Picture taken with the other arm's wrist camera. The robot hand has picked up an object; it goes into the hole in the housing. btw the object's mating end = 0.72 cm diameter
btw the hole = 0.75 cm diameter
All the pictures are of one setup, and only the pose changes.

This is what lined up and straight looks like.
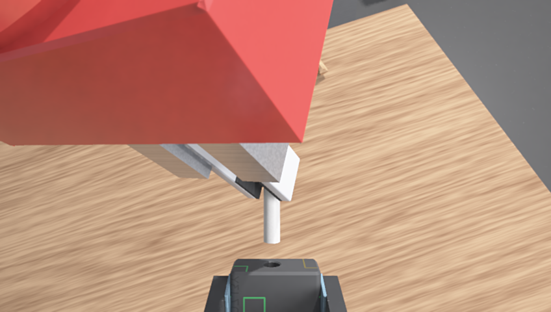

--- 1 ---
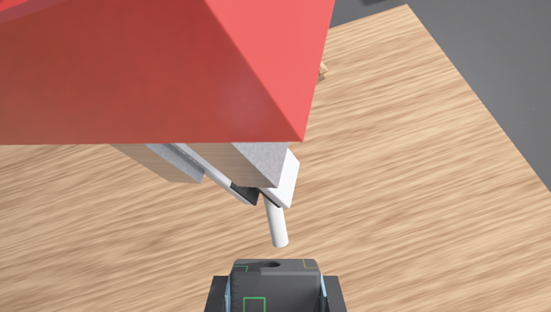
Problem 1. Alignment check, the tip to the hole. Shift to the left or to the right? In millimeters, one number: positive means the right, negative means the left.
-3.8
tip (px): [280, 242]
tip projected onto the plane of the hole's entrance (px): [280, 264]

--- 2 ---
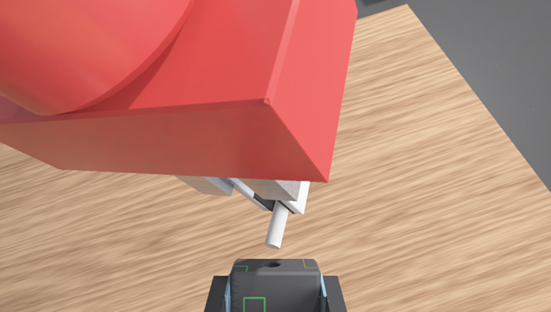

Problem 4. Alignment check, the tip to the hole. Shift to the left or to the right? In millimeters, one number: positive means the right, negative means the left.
-0.1
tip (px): [271, 246]
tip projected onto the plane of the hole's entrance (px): [271, 263]

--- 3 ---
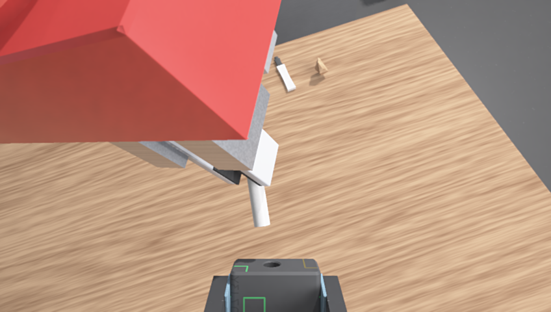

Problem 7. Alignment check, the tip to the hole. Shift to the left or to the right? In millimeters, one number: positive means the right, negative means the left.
4.3
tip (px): [262, 225]
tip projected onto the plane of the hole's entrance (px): [262, 262]

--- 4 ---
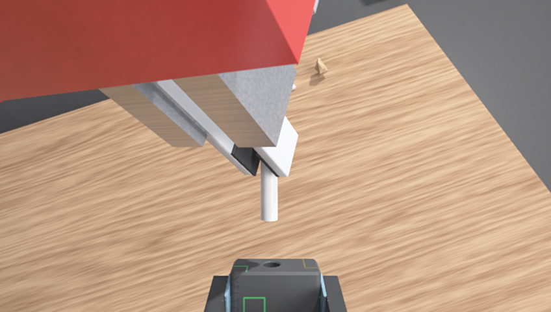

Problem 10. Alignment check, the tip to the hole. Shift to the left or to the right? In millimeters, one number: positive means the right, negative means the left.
1.2
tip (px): [269, 219]
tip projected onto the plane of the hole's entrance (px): [269, 266]

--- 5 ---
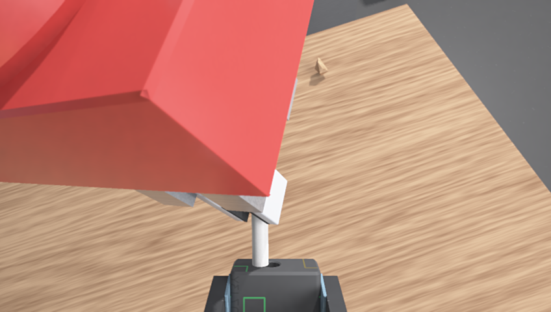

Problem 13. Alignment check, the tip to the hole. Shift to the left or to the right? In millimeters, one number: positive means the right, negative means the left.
5.0
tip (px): [260, 264]
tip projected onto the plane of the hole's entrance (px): [260, 264]

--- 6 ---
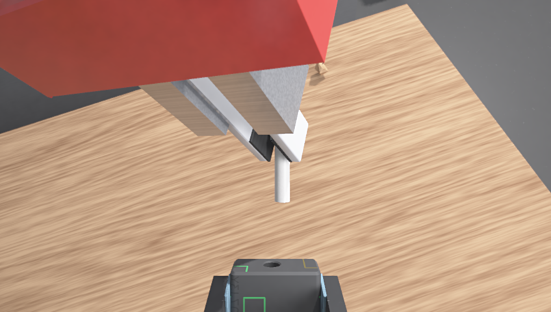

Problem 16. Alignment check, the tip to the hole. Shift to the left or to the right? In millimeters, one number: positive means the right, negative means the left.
-4.8
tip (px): [282, 201]
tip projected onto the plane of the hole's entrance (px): [281, 256]

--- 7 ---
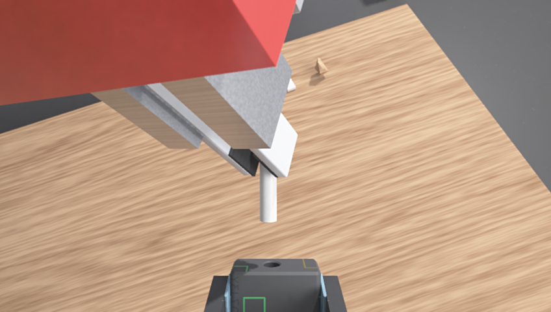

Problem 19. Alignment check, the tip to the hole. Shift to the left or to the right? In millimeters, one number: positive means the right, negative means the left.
1.5
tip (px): [268, 220]
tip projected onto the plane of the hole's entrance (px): [268, 268]
